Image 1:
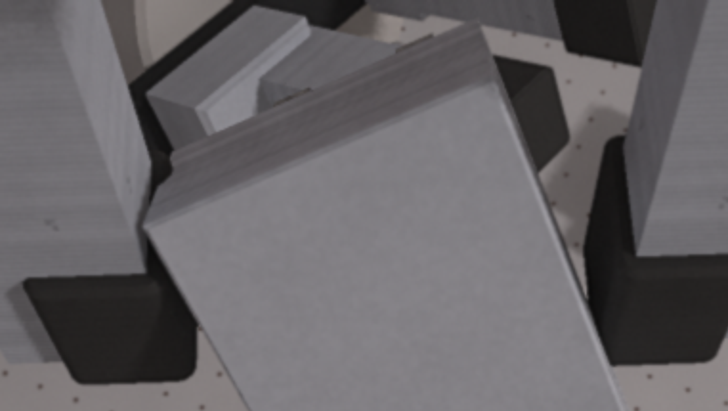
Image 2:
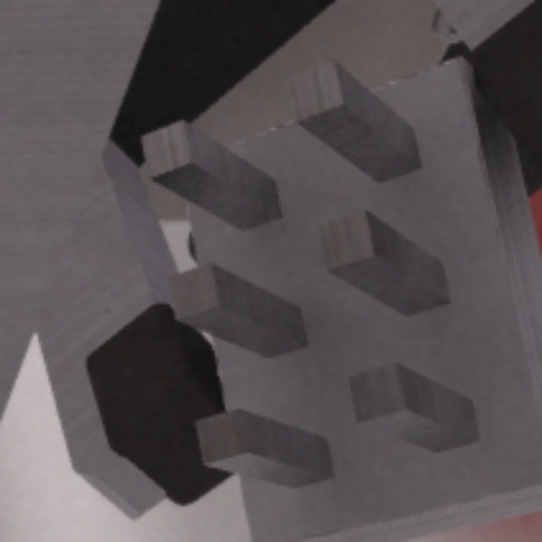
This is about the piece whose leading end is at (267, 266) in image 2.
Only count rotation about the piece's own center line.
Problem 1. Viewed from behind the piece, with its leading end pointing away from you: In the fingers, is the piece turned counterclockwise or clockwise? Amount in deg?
22° counterclockwise
